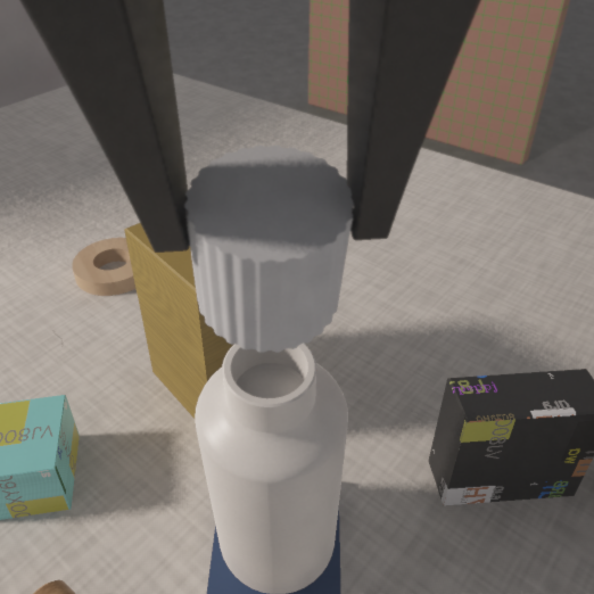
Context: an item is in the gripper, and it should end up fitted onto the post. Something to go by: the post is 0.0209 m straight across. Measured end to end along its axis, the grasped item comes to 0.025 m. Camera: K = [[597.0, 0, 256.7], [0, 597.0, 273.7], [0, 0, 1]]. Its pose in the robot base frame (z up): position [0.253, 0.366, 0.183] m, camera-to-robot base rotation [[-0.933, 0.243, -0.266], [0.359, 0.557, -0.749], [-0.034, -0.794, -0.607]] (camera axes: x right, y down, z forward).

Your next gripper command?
Swing the item's tail end 7° away from the camera, pivoting on its leading end. Then guide it straight on.
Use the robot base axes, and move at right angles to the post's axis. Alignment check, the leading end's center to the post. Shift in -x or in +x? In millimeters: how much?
+x, 0.4 mm
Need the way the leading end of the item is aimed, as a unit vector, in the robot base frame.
[-0.05, -0.22, -0.97]
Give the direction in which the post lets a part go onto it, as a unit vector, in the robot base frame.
[-0.05, -0.09, -0.99]
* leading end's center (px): (268, 292)
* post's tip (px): (269, 366)
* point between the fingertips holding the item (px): (269, 231)
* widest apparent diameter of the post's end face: 91 px
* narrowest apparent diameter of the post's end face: 72 px
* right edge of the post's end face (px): (314, 364)
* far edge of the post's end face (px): (267, 331)
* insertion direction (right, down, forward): [0.04, 0.73, 0.69]
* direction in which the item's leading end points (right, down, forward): [0.01, 0.64, 0.77]
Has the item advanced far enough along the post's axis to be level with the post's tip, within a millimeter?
no
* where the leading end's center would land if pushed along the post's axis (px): (271, 366)
